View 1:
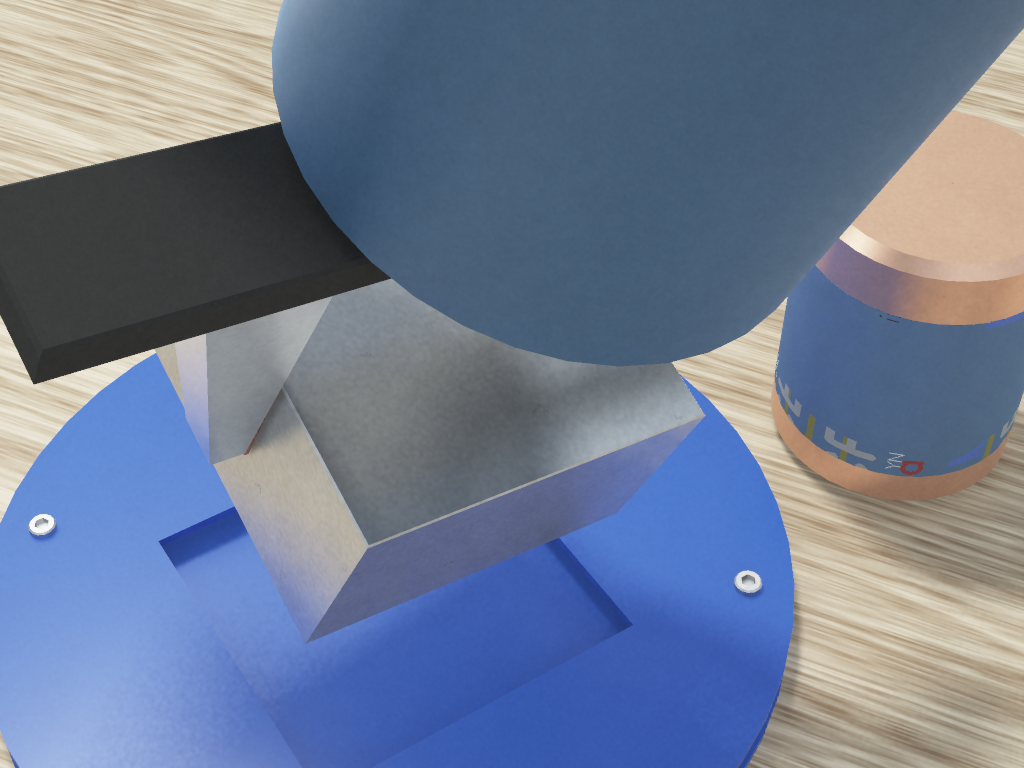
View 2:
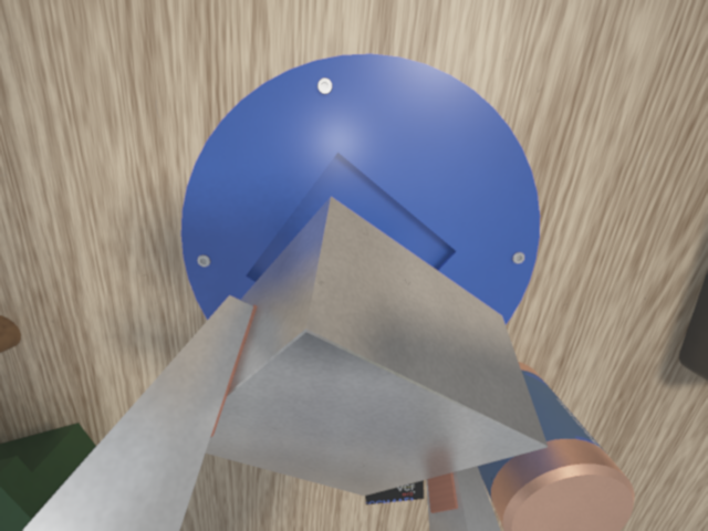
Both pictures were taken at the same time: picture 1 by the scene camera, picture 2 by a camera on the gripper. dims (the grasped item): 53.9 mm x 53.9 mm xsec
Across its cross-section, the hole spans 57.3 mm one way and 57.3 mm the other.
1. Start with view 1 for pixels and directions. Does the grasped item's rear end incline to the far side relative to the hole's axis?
no

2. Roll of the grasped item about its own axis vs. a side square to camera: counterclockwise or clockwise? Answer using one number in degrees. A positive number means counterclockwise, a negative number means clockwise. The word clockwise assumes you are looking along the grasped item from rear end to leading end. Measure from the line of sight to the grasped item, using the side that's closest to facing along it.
-36

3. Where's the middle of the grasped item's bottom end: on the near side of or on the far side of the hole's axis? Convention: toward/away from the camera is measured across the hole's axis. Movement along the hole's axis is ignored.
near side

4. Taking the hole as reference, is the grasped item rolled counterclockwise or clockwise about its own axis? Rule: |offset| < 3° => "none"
none

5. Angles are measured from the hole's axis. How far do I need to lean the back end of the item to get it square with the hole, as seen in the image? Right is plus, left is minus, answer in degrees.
-18°

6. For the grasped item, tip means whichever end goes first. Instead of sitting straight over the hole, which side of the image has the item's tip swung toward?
Left
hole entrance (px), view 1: (390, 582)
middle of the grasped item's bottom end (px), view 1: (382, 418)
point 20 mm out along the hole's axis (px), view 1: (384, 504)
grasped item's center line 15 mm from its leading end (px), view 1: (412, 367)
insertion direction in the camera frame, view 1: [-0.01, 0.70, 0.71]
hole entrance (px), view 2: (351, 263)
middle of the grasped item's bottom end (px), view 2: (353, 319)
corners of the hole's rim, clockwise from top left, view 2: (337, 152), (456, 251), (361, 352), (245, 275)
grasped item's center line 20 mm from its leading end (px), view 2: (349, 391)
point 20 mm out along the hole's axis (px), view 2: (353, 284)
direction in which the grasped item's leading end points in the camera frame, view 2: [0.05, -0.68, 0.73]
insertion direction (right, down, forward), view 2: [-0.04, -0.35, 0.94]
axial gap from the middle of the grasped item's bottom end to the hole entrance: 40.8 mm
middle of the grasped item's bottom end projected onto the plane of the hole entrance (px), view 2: (349, 266)
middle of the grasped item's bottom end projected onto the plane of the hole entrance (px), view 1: (395, 587)

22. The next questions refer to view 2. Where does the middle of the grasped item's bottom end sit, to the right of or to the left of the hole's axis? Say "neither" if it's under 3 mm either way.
neither

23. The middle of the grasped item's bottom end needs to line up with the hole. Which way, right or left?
right
